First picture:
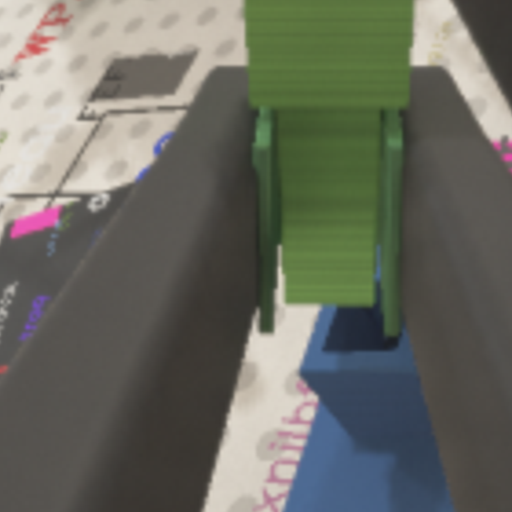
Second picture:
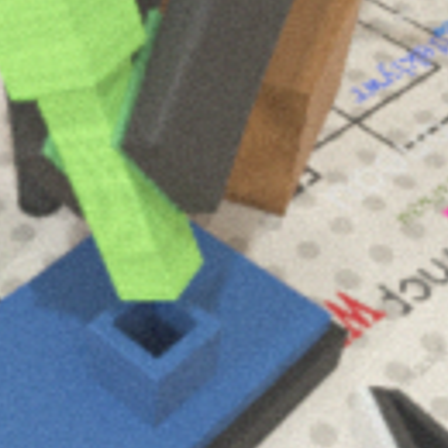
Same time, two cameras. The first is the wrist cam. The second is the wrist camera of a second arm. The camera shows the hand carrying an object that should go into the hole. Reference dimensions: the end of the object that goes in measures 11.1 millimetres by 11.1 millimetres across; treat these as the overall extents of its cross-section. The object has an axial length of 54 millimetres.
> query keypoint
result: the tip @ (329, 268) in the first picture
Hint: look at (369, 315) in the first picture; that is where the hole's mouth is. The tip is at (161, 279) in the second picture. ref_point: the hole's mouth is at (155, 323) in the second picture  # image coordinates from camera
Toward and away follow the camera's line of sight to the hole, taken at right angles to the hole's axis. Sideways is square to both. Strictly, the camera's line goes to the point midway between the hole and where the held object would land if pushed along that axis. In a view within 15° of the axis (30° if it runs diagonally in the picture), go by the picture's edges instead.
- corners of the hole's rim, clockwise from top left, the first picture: (345, 282), (418, 278), (396, 350), (320, 352)
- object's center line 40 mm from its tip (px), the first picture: (329, 40)
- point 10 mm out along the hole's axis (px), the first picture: (335, 269)
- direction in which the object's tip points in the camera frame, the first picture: [0.00, 0.65, 0.76]
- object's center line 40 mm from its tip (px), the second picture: (75, 57)
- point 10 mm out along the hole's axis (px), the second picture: (158, 286)
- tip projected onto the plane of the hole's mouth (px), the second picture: (158, 321)
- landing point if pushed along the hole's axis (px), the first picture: (368, 320)

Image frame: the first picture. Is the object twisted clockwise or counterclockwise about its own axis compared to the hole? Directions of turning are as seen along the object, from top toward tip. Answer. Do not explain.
counterclockwise

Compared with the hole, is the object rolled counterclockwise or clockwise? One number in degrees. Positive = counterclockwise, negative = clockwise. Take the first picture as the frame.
+17

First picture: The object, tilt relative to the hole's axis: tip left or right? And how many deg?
left, 20 deg

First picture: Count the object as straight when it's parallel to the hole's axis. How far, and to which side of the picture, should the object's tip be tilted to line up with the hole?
20° to the right

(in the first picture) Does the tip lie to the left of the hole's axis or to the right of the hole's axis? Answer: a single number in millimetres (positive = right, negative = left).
-0.5

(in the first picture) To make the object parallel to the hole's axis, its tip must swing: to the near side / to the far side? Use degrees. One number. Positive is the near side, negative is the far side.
+20

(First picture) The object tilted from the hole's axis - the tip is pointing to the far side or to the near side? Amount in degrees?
far side, 20 deg

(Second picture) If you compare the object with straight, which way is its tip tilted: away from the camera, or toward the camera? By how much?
Toward the camera, 17 degrees

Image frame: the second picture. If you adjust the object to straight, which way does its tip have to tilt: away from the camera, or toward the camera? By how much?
Away from the camera, 17 degrees
